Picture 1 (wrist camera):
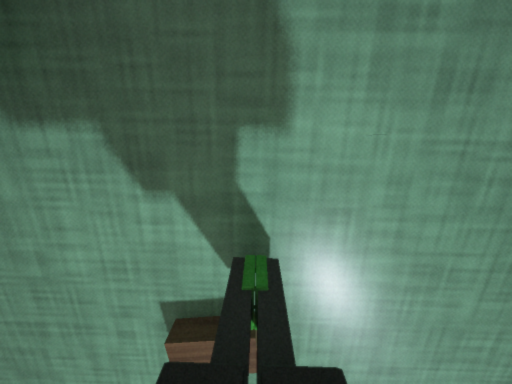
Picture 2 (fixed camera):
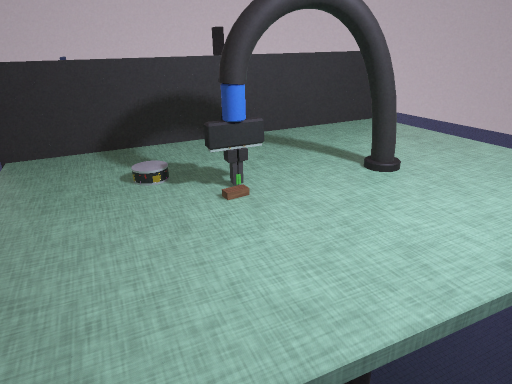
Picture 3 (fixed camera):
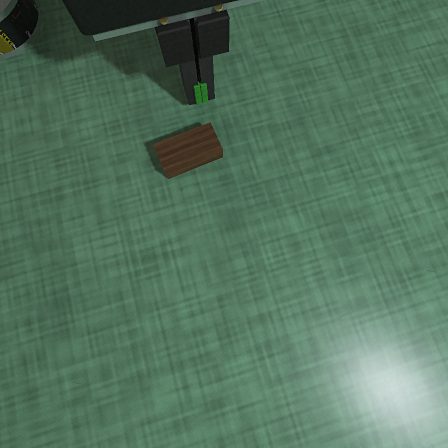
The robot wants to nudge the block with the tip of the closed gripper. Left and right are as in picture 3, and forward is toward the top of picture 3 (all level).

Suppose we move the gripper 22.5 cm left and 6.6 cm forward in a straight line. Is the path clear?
No.
